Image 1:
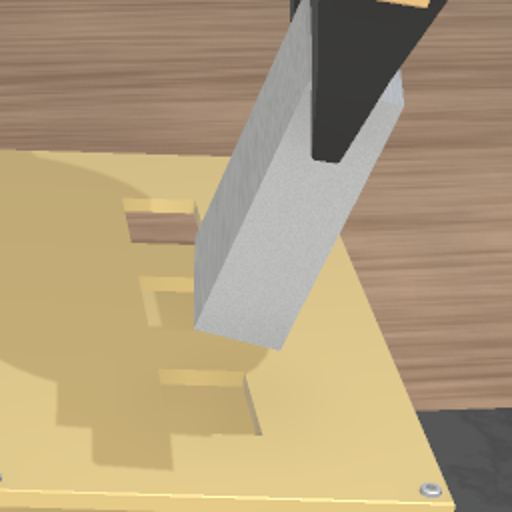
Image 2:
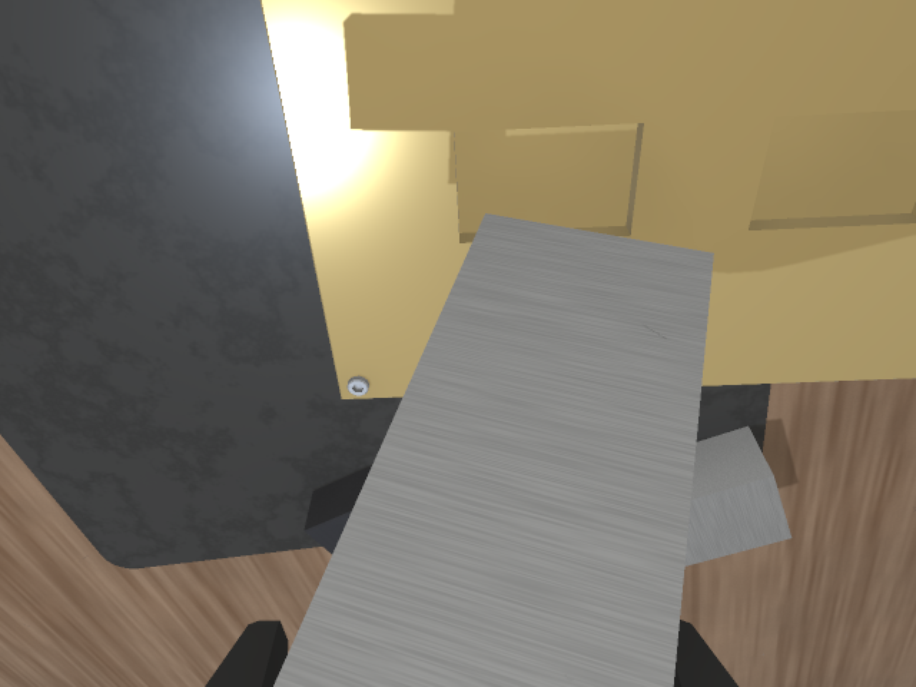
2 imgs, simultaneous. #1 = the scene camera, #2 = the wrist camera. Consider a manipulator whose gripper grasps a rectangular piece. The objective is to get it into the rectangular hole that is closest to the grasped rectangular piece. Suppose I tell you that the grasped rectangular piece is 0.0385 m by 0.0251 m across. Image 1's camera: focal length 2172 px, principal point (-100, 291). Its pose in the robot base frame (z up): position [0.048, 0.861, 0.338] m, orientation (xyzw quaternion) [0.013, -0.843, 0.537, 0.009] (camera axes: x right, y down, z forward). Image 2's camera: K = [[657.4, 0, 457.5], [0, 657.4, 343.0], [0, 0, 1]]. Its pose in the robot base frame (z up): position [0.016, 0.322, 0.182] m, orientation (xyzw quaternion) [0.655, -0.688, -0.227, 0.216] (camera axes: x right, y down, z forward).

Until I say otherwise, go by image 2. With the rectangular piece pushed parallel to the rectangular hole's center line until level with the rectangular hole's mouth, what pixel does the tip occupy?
(563, 209)
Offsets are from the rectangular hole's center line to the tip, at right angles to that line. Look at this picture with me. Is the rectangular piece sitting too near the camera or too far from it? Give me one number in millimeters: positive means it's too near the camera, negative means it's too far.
-6.4 mm
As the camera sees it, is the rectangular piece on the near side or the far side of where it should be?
the far side
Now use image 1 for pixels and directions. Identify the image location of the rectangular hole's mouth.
(208, 401)
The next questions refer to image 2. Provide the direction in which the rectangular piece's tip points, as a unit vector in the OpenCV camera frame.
[0.30, -0.73, 0.61]
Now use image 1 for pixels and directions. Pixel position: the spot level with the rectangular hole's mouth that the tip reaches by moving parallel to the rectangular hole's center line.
(225, 395)
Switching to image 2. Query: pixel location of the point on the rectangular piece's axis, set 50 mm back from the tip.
(520, 534)
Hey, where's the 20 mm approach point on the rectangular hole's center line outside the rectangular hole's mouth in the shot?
(557, 228)
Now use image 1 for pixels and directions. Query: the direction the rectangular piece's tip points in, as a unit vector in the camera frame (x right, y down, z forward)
[-0.23, 0.70, 0.67]
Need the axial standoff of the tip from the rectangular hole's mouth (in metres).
0.0326 m
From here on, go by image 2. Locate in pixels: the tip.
(586, 285)
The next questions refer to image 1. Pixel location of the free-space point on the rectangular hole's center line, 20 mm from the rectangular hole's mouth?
(214, 338)
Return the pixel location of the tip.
(236, 293)
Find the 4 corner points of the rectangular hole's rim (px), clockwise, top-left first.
(157, 368), (244, 371), (262, 435), (170, 432)
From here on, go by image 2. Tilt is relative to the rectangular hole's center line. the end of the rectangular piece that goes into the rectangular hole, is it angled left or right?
right
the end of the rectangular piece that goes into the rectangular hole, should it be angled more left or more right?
left
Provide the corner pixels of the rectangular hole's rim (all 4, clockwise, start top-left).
(453, 132), (644, 122), (630, 235), (459, 243)
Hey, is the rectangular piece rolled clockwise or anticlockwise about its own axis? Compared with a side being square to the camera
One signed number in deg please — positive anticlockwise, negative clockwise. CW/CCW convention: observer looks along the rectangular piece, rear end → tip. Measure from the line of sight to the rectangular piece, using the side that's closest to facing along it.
4
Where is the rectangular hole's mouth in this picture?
(546, 186)
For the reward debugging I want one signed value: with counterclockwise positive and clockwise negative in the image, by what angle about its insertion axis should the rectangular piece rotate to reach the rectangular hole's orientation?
3°
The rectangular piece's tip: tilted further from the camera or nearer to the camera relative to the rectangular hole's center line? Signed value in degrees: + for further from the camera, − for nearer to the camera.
-7
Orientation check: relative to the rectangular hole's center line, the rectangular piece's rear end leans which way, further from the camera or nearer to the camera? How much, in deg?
Further, 7°
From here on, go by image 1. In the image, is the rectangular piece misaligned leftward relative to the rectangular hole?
No
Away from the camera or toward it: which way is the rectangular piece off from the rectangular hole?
away
